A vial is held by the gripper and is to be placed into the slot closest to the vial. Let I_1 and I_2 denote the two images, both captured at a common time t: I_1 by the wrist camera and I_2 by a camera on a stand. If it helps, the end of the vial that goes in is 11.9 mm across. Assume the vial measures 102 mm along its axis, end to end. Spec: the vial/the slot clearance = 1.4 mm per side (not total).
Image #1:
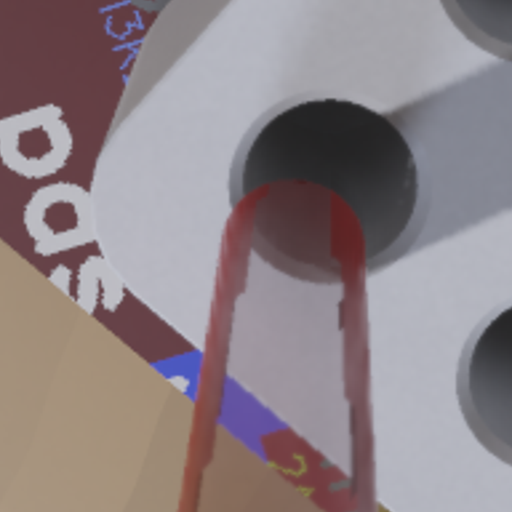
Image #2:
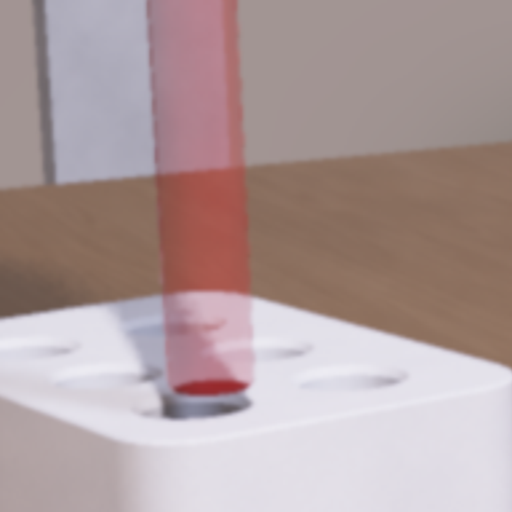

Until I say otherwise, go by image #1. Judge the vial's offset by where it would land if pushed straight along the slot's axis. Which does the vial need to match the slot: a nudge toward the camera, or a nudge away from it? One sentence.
It needs a nudge toward the camera.
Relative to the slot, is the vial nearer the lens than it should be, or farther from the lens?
Farther
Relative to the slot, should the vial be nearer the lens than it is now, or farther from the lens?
Nearer
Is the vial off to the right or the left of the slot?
It's off to the left.
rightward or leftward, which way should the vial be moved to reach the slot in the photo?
rightward
